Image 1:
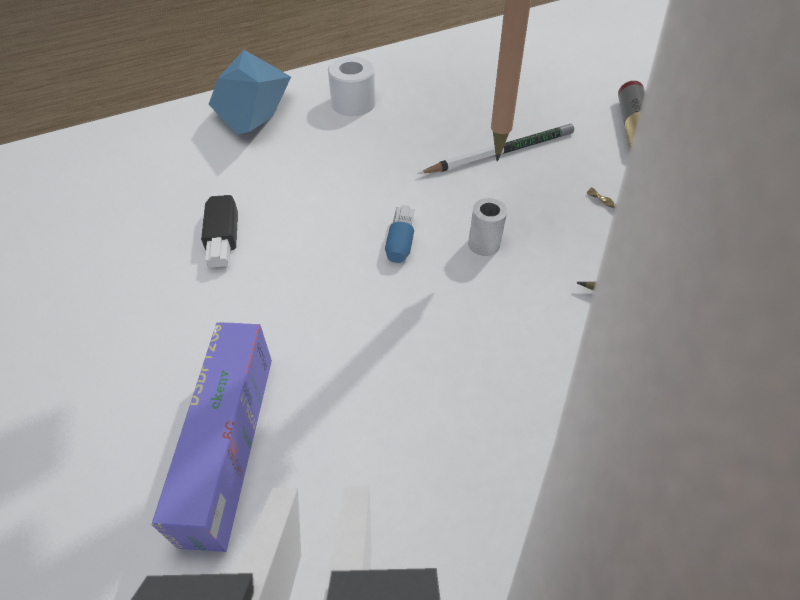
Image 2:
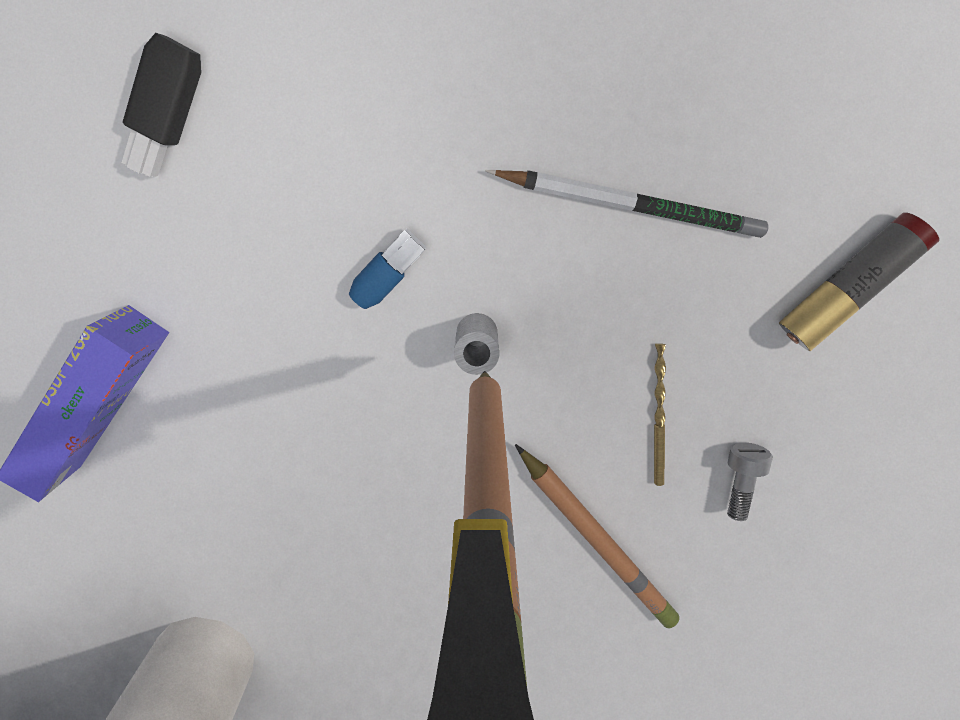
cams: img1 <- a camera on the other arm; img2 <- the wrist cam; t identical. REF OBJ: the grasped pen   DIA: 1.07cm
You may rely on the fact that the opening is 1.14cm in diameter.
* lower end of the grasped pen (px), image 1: (497, 160)
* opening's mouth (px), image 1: (490, 209)
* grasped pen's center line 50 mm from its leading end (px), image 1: (509, 69)
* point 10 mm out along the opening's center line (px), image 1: (492, 195)
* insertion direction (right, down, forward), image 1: [0.00, 0.62, 0.79]
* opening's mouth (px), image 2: (476, 353)
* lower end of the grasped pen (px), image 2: (484, 372)
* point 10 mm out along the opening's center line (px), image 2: (476, 362)
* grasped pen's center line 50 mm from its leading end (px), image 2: (485, 429)
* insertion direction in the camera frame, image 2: [0.00, -0.37, 0.93]
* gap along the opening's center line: 0.0300 m
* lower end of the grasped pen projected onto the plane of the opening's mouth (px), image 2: (484, 345)
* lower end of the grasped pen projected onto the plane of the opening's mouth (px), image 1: (489, 203)
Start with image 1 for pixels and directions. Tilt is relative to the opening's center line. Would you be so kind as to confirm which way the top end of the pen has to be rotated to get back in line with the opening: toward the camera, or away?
Toward
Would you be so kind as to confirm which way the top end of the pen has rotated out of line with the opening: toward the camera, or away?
Away
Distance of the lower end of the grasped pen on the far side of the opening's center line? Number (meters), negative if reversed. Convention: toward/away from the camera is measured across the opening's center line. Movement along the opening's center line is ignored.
+0.0047
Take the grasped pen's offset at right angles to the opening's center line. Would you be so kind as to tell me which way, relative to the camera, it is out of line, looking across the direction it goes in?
Away from the camera
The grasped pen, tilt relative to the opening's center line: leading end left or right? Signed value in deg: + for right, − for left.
+2
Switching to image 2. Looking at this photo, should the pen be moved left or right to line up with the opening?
It should be moved left.
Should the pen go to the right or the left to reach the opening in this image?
The left
